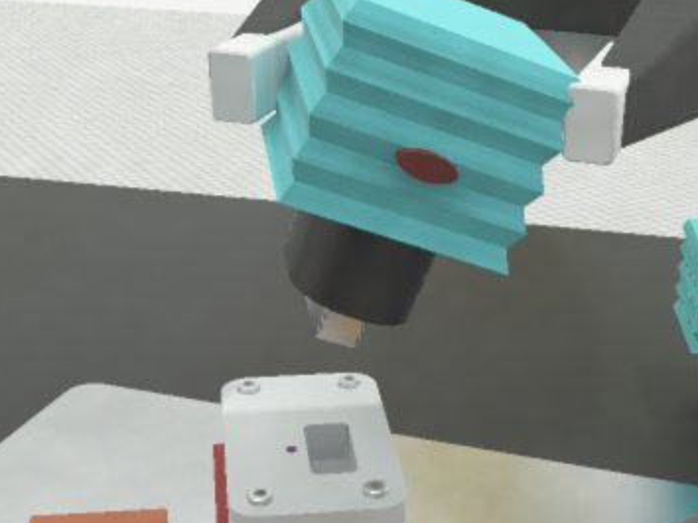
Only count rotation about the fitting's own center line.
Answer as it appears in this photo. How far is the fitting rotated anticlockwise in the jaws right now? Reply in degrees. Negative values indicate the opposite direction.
30
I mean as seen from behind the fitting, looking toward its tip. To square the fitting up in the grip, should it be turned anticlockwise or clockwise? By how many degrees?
Clockwise, 30 degrees
